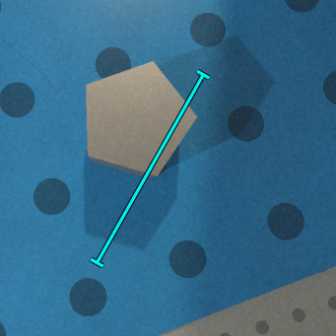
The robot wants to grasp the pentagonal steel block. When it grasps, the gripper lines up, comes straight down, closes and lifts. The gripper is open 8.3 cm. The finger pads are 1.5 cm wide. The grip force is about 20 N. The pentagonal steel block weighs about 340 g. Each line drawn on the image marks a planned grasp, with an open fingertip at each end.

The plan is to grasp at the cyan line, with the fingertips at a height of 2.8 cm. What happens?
It's held firmly, and lifts cleanly.
